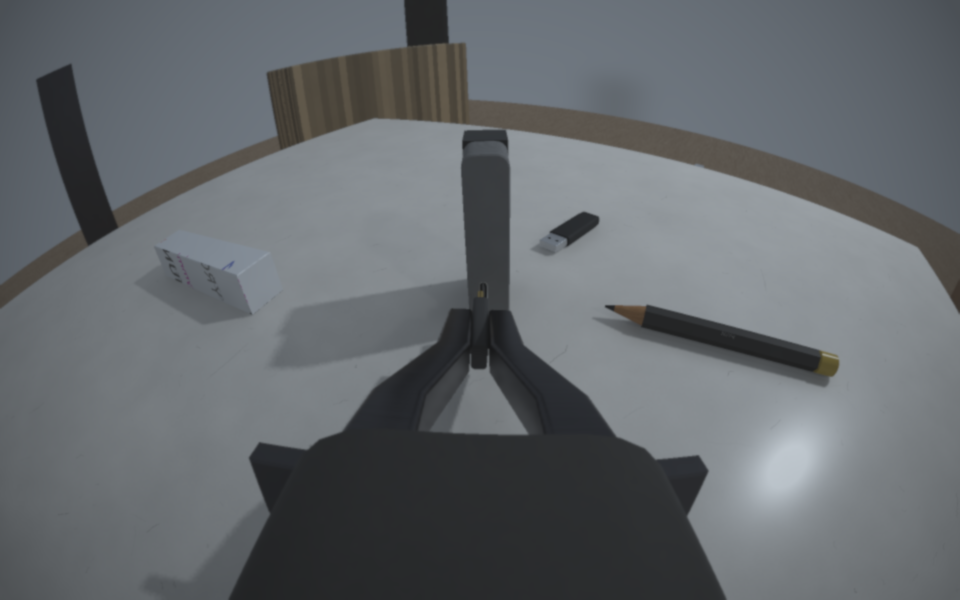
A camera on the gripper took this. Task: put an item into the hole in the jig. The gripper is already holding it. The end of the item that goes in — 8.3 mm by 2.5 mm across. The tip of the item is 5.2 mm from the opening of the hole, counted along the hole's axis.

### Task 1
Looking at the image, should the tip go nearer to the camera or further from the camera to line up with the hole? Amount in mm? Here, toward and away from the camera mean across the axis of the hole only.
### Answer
0.1 mm nearer

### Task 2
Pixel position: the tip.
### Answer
(480, 298)

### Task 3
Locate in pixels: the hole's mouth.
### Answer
(483, 291)

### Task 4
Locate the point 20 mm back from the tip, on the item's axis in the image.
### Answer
(479, 330)

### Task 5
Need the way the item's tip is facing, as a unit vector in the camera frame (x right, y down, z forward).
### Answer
[0.01, -0.60, 0.80]

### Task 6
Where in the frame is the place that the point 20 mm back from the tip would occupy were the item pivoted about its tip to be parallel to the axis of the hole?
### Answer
(479, 330)

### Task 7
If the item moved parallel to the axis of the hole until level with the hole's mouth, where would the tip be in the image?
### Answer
(480, 291)
